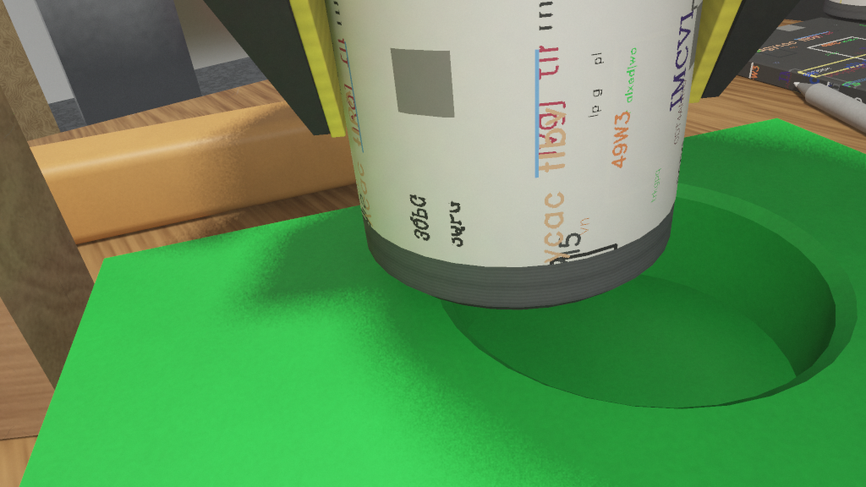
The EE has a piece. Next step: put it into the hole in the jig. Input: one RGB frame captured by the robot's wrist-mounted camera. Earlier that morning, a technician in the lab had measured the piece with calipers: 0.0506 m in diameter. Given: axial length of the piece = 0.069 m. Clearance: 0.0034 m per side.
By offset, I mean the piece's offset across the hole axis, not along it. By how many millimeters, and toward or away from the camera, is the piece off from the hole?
6.3 mm away from the camera.
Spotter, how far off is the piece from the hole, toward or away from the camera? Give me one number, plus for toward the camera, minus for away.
-6.3 mm
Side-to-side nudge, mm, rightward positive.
18.7 mm
